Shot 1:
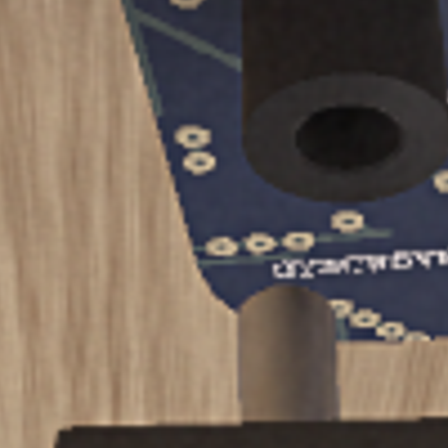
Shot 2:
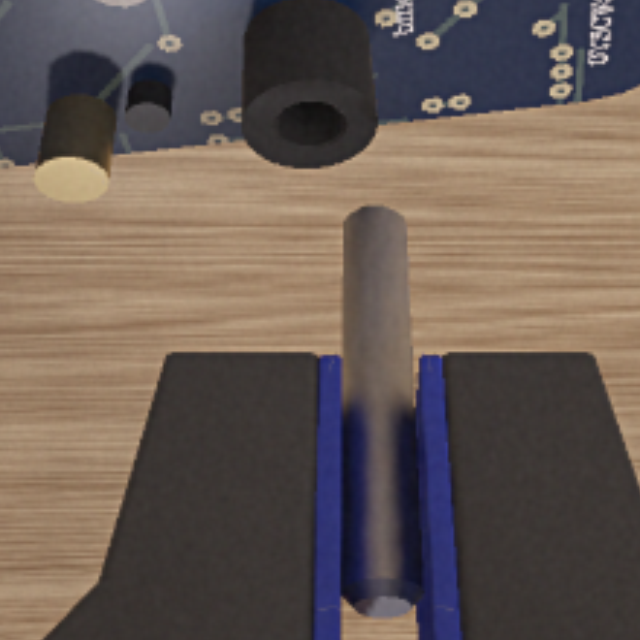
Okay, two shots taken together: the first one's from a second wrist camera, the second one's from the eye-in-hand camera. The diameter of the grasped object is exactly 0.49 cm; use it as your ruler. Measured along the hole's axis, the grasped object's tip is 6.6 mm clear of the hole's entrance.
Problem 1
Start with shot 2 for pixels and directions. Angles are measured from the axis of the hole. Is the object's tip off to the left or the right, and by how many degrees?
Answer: The right, 3°

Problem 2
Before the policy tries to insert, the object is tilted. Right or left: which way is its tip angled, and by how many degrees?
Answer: Right, 3 degrees
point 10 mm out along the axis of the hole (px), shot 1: (358, 310)
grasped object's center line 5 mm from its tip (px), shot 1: (289, 390)
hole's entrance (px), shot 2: (310, 126)
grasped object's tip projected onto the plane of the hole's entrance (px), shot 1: (283, 196)
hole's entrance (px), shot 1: (347, 141)

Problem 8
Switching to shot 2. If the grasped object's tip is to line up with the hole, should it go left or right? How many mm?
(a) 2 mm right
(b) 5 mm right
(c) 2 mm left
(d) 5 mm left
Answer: d
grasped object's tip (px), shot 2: (374, 217)
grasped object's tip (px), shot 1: (286, 304)
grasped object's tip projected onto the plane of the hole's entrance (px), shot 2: (368, 150)

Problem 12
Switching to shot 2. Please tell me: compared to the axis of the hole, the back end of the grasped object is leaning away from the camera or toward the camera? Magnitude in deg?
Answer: toward, 1 degree

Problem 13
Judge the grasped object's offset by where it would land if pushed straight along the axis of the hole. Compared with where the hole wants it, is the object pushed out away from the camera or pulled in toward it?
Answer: Pushed out
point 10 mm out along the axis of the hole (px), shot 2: (314, 231)
